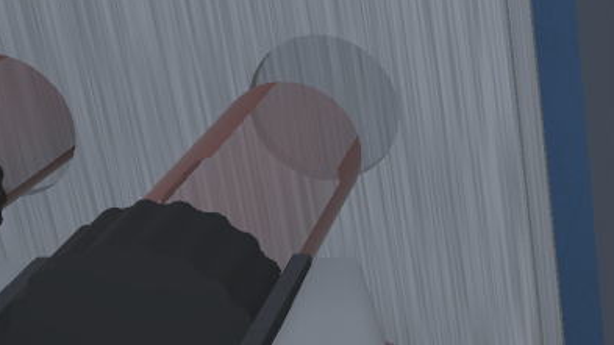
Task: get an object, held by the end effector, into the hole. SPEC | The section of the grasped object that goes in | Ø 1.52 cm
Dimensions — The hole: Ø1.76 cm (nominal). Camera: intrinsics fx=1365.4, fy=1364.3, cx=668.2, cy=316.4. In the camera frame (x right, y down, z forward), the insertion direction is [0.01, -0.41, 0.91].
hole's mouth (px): (324, 109)
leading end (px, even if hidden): (292, 147)
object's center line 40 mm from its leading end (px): (184, 297)
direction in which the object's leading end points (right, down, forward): [-0.03, -0.42, 0.91]
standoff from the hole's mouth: 13.7 mm
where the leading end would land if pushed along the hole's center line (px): (322, 113)

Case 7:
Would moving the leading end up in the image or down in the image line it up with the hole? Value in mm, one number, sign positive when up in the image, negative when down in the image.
0.5

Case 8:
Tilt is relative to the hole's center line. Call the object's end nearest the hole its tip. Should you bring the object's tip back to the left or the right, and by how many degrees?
The right, 2°

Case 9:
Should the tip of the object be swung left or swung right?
It should be swung right.

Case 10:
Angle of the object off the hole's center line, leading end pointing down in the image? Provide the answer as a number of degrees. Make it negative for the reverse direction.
-1
